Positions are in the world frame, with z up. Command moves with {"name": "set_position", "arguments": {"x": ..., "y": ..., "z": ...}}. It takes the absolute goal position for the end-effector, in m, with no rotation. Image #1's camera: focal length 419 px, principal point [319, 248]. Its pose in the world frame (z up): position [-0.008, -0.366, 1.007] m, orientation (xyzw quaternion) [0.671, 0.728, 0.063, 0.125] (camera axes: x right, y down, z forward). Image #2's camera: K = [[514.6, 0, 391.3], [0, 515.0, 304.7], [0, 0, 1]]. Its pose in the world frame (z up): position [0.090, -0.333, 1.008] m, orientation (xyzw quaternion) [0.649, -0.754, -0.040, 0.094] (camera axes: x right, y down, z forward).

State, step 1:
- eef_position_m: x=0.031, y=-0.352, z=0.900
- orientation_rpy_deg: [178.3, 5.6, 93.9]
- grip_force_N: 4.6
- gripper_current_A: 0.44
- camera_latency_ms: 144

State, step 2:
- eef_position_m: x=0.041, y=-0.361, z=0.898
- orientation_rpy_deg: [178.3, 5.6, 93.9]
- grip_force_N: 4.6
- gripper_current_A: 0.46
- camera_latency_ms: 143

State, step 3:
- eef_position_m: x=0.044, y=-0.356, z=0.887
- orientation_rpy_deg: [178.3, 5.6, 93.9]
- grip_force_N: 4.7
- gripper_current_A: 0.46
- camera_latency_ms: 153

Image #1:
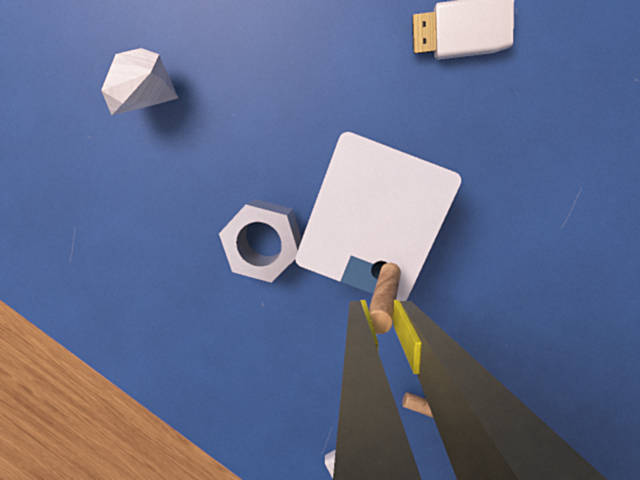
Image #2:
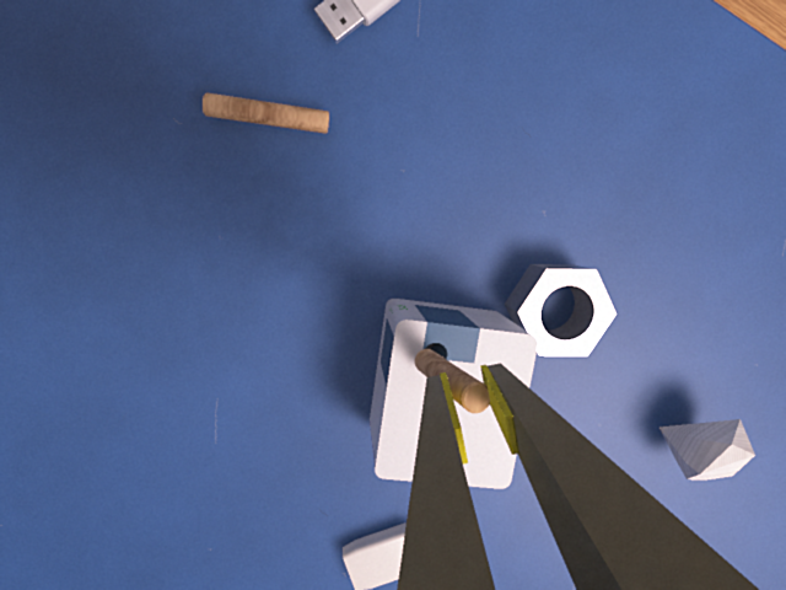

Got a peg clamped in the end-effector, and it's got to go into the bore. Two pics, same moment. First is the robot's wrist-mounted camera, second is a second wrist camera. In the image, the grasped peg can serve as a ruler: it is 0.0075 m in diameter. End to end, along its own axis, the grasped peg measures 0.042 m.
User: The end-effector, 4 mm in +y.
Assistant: {"name": "set_position", "arguments": {"x": 0.044, "y": -0.352, "z": 0.887}}
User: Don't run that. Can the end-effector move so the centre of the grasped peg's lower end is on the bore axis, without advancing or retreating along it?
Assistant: {"name": "set_position", "arguments": {"x": 0.045, "y": -0.360, "z": 0.887}}
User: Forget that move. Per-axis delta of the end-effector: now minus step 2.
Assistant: x=0.003, y=0.005, z=-0.011
